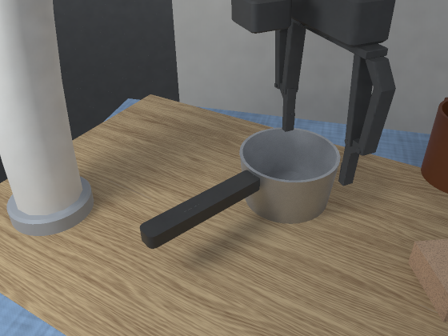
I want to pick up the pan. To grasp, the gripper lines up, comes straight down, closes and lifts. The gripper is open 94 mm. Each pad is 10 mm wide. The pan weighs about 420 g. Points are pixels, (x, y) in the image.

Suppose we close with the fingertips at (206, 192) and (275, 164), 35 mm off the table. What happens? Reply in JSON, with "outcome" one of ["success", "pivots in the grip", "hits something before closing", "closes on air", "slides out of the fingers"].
{"outcome": "pivots in the grip"}
